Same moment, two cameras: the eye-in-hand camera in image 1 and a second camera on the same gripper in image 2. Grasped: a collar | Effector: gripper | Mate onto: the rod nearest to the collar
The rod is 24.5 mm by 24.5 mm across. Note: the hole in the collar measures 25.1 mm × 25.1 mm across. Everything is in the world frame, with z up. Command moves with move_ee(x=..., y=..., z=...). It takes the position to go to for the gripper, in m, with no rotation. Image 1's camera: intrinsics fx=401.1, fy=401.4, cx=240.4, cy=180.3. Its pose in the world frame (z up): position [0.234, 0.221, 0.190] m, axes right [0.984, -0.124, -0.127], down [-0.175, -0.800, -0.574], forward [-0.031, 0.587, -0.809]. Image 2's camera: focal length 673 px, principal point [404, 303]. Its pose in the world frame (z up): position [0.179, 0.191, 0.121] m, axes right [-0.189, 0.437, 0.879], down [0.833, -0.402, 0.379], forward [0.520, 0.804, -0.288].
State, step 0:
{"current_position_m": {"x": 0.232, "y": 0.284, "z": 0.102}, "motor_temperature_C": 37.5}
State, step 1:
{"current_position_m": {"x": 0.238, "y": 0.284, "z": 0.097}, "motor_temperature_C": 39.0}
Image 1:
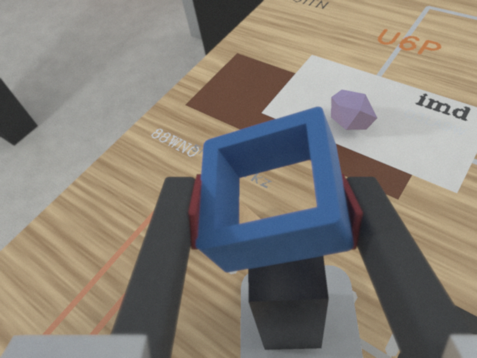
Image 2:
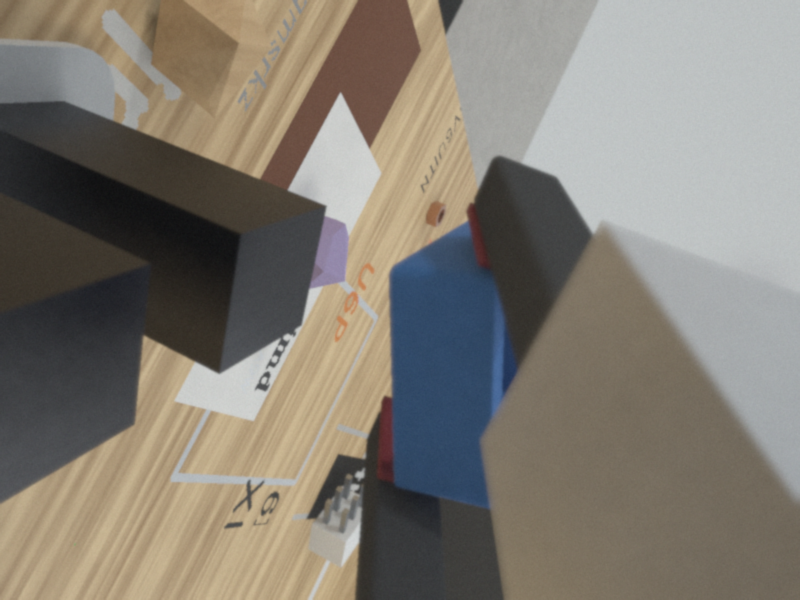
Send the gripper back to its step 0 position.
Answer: move_ee(x=0.232, y=0.284, z=0.102)

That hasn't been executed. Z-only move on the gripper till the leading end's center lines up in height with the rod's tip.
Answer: move_ee(x=0.238, y=0.284, z=0.069)

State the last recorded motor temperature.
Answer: 39.0 C
